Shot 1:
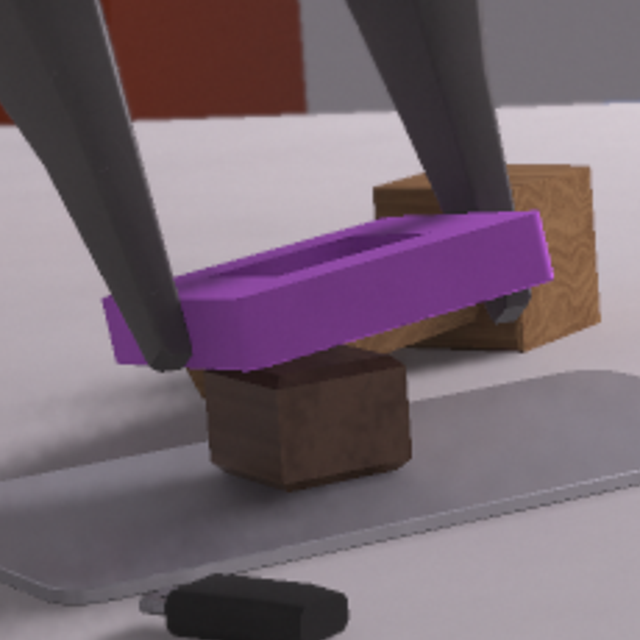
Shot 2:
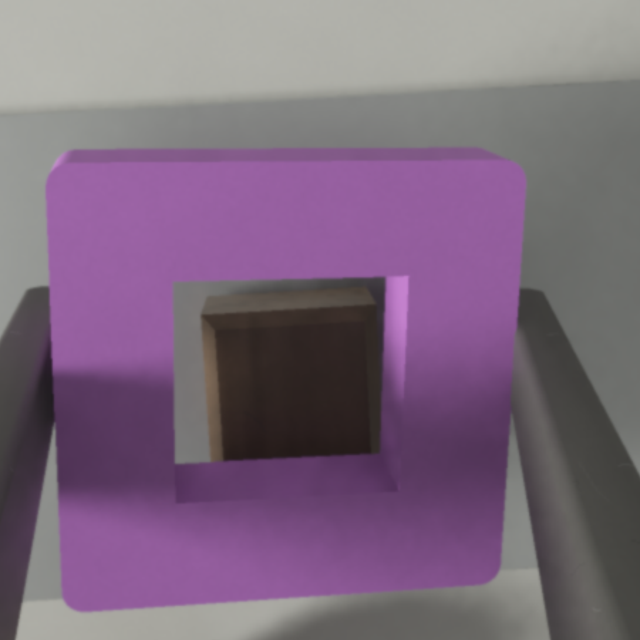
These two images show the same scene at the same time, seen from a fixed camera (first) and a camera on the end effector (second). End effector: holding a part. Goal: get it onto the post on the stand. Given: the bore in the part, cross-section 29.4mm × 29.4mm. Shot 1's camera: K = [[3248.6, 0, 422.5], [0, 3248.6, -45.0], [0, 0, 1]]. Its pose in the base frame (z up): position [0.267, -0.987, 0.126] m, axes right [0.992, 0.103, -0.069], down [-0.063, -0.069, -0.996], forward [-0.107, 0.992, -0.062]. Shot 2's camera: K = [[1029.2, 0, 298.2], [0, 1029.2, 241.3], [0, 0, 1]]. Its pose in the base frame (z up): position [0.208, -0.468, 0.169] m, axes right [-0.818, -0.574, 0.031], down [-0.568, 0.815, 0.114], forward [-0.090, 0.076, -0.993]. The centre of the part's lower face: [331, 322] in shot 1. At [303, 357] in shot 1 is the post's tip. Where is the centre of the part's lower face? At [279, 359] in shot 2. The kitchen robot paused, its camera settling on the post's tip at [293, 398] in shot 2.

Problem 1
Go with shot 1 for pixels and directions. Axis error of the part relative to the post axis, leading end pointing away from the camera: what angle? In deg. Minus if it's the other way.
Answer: -3

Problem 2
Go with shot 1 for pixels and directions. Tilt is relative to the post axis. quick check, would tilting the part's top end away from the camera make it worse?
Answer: yes

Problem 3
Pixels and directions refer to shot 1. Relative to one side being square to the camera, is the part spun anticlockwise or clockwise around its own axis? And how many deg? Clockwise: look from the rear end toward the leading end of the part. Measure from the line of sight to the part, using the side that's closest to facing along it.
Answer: Anticlockwise, 25°

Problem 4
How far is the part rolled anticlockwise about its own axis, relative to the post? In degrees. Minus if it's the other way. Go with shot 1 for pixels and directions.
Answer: -4

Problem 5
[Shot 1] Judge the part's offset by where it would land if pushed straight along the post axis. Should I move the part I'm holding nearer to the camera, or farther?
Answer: I should move it farther.

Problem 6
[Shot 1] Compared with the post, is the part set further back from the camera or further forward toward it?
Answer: Further forward

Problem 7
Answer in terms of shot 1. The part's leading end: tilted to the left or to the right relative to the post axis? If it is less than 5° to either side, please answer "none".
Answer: Right
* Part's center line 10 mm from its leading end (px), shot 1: [318, 265]
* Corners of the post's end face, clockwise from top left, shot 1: [218, 359], [325, 340], [389, 354], [280, 374]
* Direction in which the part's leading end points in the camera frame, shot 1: [0.22, 0.97, 0.02]
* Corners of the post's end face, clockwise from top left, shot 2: [214, 330], [364, 321], [371, 466], [224, 475]
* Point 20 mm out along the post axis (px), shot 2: [298, 441]
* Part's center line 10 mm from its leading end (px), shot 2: [289, 385]
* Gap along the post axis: 0.66 cm
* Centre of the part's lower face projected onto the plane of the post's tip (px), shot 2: [278, 349]
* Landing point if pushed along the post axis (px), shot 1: [334, 360]

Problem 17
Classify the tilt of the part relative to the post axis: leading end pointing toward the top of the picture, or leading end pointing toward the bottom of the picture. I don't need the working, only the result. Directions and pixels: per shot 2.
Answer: Up

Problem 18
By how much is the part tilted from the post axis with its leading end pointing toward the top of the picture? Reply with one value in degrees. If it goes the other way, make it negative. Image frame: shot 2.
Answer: 7

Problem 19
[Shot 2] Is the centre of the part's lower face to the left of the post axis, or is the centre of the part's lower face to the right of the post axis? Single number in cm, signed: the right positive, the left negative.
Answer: -0.22

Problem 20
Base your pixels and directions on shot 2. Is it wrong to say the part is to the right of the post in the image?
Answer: Yes
